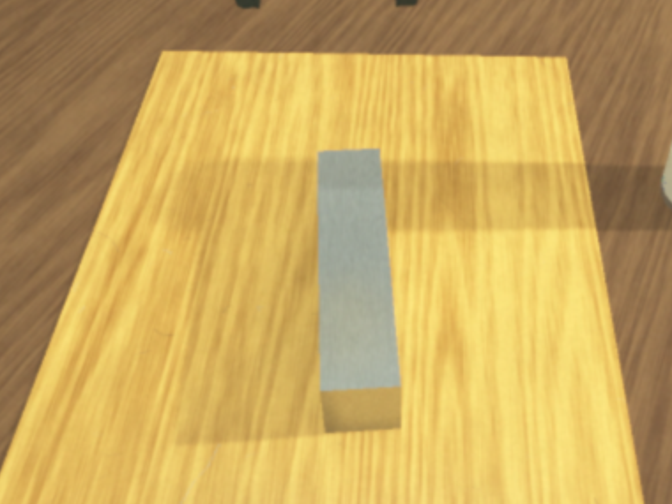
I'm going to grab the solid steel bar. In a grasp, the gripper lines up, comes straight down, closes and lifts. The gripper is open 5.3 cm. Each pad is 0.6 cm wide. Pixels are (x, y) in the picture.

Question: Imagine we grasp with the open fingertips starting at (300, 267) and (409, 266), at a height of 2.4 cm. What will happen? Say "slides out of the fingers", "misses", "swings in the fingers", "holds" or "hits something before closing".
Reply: holds
